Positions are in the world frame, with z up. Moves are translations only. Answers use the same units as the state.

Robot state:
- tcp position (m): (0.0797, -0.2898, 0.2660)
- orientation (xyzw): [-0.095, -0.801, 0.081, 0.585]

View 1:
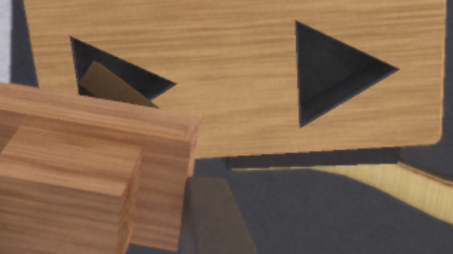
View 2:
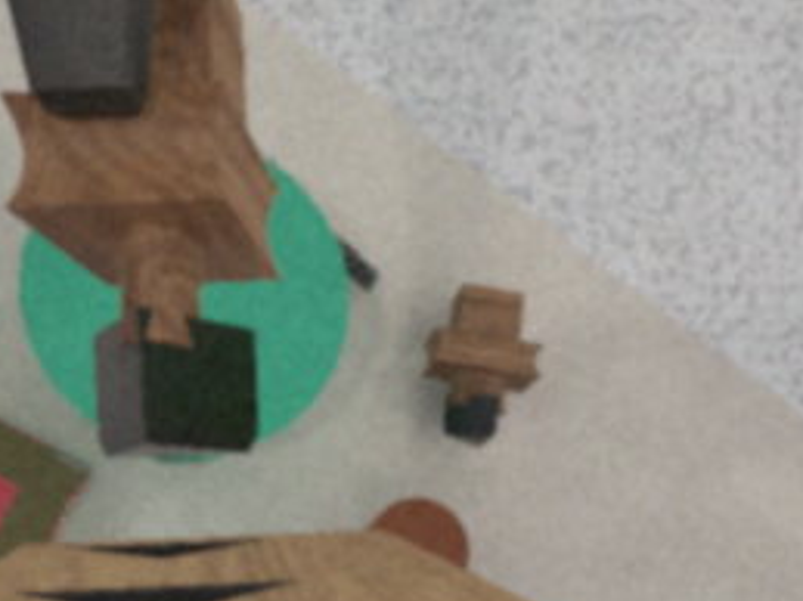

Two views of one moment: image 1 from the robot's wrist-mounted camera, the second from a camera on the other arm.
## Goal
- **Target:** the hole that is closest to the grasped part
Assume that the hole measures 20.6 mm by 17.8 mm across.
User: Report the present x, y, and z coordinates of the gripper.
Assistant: (0.0797, -0.2898, 0.2660)
